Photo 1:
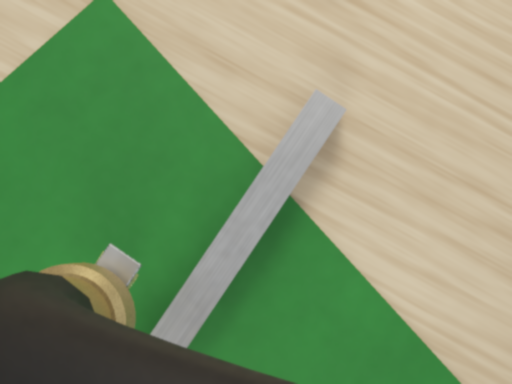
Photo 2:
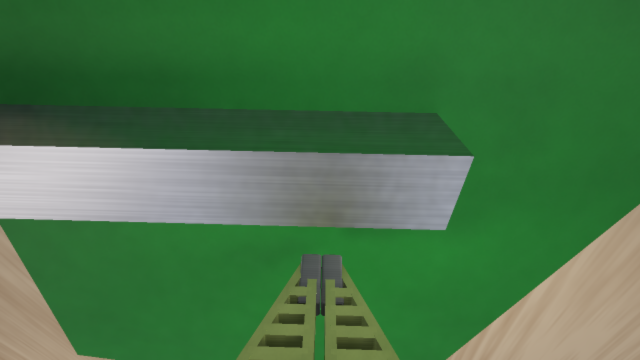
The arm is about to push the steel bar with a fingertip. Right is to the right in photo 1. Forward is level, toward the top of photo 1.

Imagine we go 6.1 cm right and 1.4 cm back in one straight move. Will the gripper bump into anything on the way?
Yes.
